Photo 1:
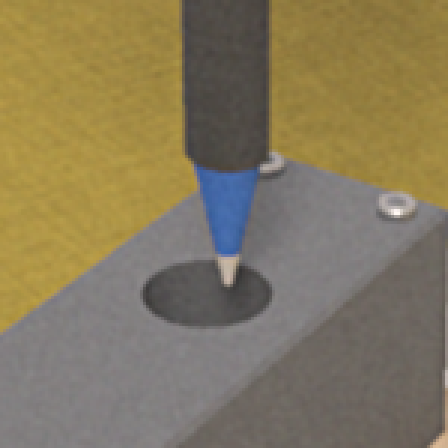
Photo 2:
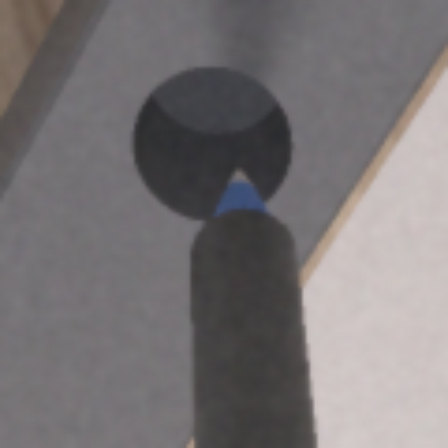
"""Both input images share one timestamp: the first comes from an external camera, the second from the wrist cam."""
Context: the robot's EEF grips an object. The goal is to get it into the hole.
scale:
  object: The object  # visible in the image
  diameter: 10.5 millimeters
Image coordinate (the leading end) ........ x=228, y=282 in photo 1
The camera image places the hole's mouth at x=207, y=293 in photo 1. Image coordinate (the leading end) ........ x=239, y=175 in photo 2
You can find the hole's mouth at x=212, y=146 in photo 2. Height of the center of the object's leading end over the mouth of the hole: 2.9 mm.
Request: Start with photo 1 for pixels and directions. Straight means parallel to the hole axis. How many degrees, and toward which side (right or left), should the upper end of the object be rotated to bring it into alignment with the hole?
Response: 2° to the left
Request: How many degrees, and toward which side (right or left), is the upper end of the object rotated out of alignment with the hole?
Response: 2° to the right
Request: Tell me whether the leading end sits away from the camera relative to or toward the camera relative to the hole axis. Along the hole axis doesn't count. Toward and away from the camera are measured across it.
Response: Toward
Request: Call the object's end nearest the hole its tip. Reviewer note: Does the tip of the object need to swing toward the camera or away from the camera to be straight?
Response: The tip needs to swing 2° toward the camera.
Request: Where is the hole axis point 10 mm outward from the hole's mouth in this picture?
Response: x=204, y=225
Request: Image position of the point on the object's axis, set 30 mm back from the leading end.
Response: x=226, y=73
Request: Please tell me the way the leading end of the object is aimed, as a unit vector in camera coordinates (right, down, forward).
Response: [-0.12, 0.75, 0.65]
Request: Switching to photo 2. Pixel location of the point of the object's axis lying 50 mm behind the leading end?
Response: x=253, y=418
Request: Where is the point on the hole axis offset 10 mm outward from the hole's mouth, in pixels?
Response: x=210, y=182
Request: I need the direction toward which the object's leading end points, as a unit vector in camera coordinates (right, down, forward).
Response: [-0.05, -0.63, 0.77]
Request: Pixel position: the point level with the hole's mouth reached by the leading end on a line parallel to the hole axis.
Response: x=239, y=164
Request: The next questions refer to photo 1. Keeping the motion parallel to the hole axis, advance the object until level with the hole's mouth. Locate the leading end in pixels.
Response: x=228, y=301
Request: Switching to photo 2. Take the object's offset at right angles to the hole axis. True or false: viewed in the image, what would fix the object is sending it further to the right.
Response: False
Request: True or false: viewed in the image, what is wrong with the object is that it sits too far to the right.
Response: True
